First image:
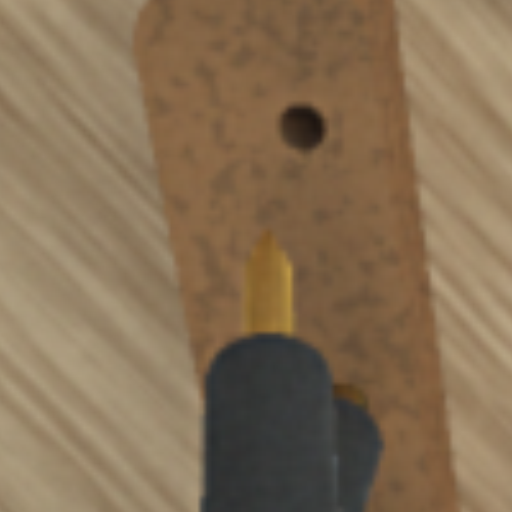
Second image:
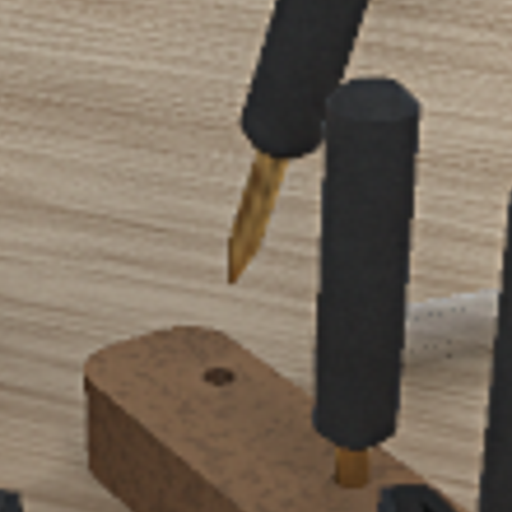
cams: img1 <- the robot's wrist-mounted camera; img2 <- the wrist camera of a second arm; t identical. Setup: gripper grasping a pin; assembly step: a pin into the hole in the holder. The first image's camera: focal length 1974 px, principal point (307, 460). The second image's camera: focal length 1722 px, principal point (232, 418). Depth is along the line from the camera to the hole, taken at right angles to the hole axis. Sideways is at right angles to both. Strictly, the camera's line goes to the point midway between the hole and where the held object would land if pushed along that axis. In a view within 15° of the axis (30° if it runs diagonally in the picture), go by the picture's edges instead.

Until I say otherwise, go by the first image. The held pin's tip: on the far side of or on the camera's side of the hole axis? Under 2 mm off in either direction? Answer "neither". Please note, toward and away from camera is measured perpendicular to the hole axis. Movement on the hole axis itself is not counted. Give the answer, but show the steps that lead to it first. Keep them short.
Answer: The first image: tip at (267, 231), hole at (302, 127)
The second image: tip at (231, 284), hole at (218, 376)
Let g be the gap along the axis, d the offset away from the first image's camera, and s the offset to the right in the first image
s ≈ 1.6 mm
In the first image it looks 9.8 mm out along the axis: 0.39 g + 0.92 d - 0.01 s = 9.8
In the second image it looks 12.2 mm out along the axis: 0.86 g - 0.51 d - 0.01 s = 12.2
Solving: g = 16.4 mm, d = 3.7 mm
=> far side

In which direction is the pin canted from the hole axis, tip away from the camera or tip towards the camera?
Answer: towards
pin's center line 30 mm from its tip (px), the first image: (269, 438)
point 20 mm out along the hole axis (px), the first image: (260, 205)
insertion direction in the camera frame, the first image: [0.18, -0.49, 0.85]
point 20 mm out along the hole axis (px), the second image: (219, 247)
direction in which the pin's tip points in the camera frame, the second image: [-0.27, 0.78, 0.57]
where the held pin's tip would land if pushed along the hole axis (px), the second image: (230, 390)
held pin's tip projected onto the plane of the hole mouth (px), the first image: (300, 166)

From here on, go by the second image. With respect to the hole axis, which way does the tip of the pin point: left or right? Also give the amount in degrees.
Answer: left, 15 degrees

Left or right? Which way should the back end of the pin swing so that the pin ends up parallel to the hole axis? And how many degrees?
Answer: left, 15 degrees
